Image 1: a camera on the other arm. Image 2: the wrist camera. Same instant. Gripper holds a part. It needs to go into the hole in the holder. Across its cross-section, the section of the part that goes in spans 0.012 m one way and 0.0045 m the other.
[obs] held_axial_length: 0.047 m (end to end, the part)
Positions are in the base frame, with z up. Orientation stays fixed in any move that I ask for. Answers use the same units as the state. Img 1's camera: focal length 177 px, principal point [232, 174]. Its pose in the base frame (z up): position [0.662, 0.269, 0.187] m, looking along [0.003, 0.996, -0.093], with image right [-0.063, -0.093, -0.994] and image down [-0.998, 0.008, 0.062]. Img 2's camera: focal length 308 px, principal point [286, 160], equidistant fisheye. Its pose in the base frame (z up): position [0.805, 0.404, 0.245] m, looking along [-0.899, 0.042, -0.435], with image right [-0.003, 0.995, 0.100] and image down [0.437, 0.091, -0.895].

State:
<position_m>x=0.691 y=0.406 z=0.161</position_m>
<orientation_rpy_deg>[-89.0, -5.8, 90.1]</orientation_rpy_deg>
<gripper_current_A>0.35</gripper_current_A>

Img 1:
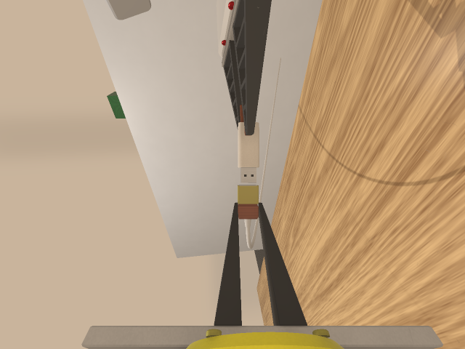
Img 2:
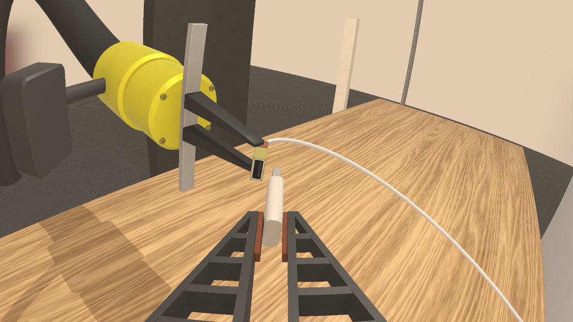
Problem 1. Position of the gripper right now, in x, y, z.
x=0.691 y=0.406 z=0.161
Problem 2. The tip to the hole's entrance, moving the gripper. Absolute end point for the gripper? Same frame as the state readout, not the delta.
x=0.690 y=0.396 z=0.164
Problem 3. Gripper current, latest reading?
0.35 A
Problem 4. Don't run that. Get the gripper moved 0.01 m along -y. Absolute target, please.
x=0.691 y=0.396 z=0.161
